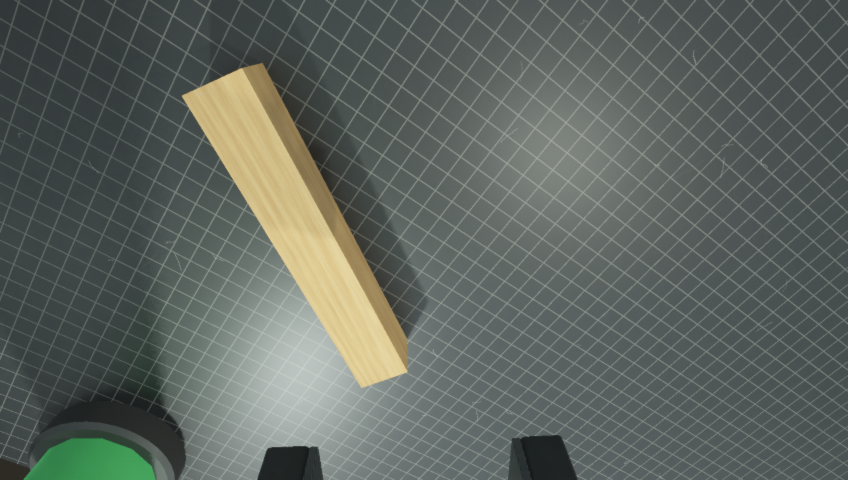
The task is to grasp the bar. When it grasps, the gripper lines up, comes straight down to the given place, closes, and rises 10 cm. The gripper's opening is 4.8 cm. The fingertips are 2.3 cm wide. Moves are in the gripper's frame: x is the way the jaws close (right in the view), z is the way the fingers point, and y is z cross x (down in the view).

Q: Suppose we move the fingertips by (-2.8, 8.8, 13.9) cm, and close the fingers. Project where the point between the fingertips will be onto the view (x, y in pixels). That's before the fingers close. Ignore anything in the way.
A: (368, 372)

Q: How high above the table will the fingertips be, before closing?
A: 0.9 cm

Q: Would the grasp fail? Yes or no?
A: Yes
